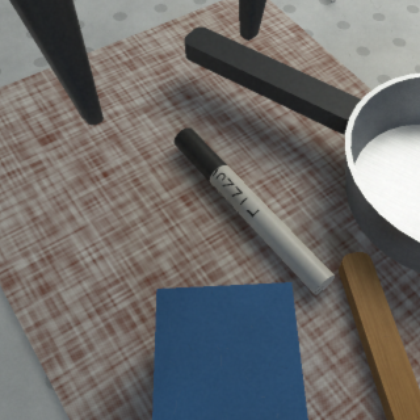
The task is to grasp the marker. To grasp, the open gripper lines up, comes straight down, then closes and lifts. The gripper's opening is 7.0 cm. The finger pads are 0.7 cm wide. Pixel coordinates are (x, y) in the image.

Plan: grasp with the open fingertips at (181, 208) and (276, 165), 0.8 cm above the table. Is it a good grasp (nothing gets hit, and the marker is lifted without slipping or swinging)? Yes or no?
Yes
